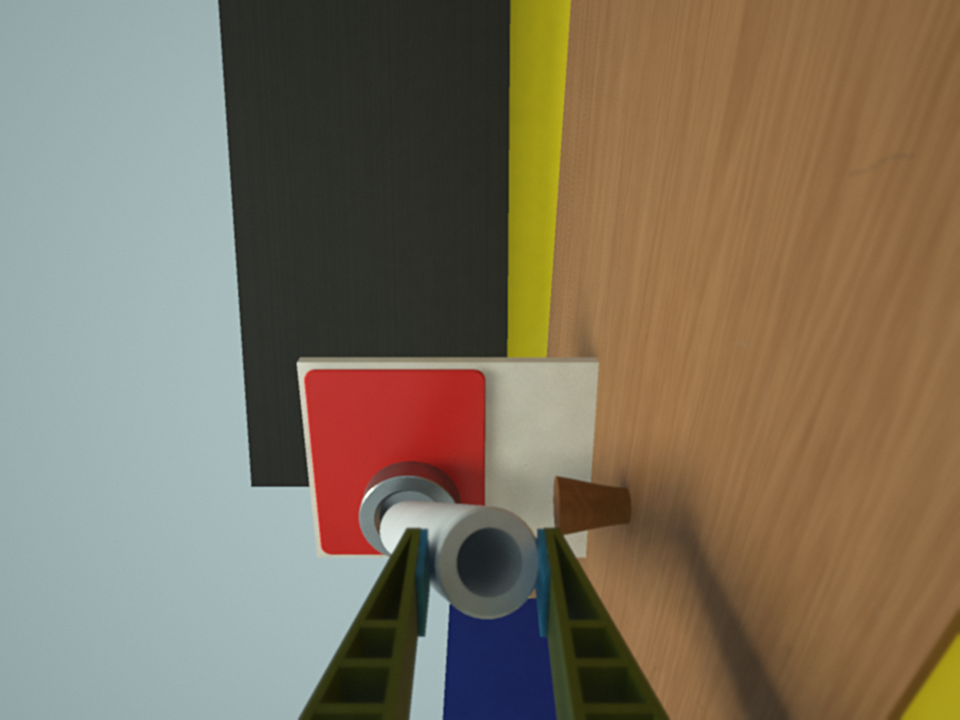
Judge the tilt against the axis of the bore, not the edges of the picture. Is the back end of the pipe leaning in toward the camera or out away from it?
toward
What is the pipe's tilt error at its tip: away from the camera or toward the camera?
The tip is off by 34° away from the camera.
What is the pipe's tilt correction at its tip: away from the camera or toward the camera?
The tip needs 34° toward the camera.
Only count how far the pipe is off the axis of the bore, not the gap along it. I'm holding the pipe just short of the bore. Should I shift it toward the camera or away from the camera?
I should shift it away from the camera.
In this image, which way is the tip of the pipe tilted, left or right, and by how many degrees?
Left, 7 degrees
